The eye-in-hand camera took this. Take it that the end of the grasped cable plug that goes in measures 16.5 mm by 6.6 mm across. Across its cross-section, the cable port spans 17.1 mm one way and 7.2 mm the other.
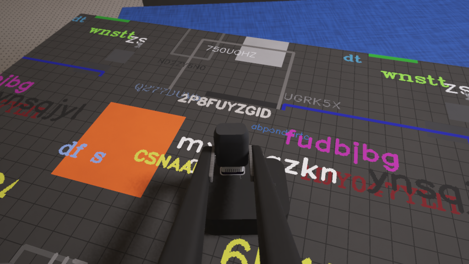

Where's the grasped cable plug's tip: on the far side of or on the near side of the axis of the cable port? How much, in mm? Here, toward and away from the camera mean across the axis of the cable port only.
Far side, 0.8 mm
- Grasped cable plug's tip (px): (232, 168)
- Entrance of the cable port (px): (232, 170)
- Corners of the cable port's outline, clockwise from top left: (221, 166), (243, 166), (243, 174), (221, 174)
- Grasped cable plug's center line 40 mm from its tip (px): (231, 133)
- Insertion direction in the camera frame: [0.01, 0.67, 0.74]
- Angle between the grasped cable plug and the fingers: 73°
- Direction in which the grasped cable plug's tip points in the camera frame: [0.01, 0.67, 0.74]
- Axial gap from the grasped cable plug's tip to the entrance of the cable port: 1.1 mm
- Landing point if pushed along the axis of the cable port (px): (232, 169)
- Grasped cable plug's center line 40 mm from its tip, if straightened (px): (231, 133)
